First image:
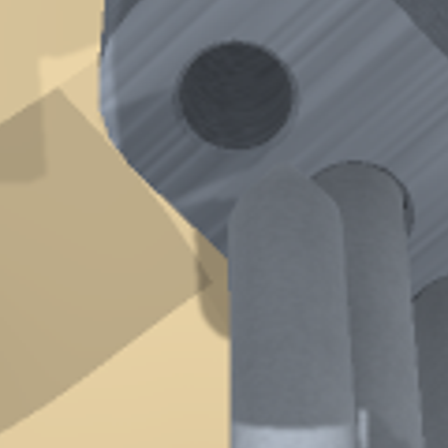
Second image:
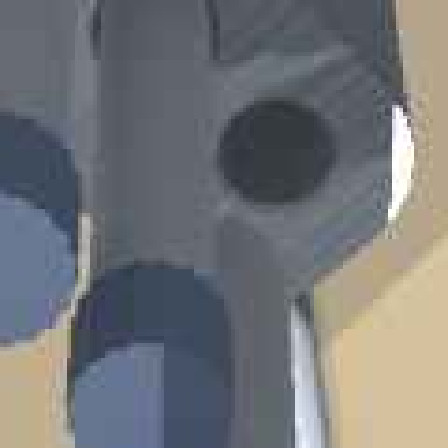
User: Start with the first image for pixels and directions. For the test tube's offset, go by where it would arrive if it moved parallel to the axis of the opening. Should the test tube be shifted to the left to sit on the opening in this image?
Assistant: Yes
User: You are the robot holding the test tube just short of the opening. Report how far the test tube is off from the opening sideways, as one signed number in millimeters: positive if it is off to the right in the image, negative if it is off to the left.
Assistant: +4.3 mm
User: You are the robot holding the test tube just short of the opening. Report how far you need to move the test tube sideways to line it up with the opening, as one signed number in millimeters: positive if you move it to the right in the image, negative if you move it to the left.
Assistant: -4.3 mm
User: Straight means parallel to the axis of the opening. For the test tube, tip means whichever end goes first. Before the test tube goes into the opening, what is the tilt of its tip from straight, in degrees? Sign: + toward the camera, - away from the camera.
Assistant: +2°
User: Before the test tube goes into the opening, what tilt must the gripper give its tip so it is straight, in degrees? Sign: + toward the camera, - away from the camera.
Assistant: -2°
